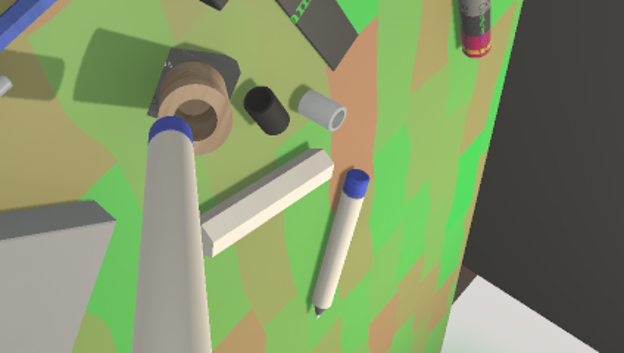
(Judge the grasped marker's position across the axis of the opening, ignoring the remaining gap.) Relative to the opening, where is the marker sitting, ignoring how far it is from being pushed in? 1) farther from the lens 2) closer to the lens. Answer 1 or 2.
1
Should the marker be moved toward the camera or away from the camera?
toward the camera
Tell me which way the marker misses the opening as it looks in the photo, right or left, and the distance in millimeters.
Left, 8.5 millimeters
